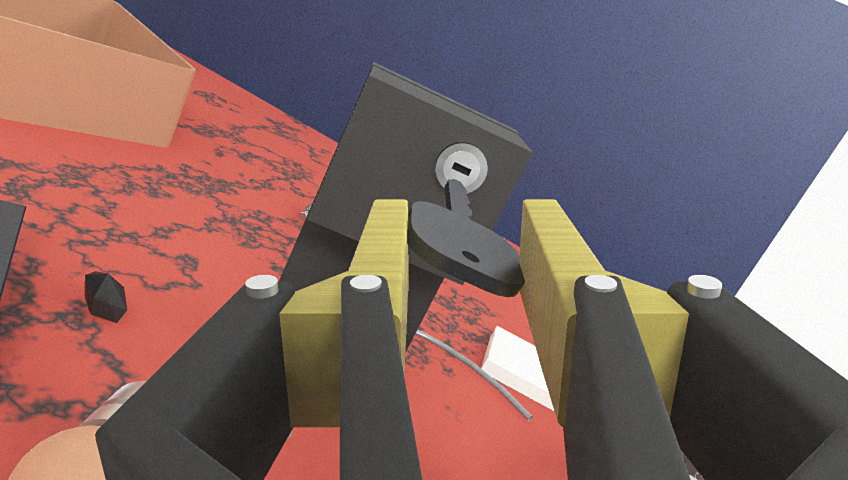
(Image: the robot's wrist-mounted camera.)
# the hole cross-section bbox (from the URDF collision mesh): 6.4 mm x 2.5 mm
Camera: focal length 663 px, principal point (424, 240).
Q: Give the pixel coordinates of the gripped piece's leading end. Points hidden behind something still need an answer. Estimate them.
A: (456, 184)

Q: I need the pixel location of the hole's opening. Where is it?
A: (461, 169)

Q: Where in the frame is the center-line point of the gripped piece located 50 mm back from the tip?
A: (467, 266)

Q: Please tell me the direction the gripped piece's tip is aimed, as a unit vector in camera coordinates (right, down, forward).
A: [0.00, -0.40, 0.92]

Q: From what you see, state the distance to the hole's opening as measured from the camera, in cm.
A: 21.9 cm

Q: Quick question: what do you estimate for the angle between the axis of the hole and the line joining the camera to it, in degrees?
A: 15°

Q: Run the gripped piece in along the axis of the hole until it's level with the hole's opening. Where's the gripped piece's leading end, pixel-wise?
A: (446, 150)

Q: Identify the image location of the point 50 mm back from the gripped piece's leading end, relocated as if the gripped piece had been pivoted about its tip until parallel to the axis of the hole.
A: (476, 251)

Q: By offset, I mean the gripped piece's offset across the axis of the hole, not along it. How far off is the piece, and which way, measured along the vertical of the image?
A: 6.1 mm toward the top

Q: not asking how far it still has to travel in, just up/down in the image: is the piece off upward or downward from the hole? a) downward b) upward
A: b

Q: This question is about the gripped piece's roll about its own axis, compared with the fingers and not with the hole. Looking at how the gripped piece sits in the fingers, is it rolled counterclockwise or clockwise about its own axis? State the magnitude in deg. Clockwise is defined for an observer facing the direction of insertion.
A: clockwise, 27°

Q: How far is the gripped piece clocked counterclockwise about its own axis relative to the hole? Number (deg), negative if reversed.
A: -1

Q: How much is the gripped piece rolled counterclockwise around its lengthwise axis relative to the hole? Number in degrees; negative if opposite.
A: -1

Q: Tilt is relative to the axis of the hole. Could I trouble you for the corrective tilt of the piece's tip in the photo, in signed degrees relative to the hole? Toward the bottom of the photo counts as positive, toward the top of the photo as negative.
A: +4°

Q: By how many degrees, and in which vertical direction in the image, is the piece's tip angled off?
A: 4° up

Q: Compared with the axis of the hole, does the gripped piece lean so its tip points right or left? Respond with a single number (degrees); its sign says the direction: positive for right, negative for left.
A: 2

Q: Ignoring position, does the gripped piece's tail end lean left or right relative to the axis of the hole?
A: left

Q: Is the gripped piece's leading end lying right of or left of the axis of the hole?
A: left

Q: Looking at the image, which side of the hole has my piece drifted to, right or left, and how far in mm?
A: Left, 5.2 mm

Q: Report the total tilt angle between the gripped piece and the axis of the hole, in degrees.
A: 4°
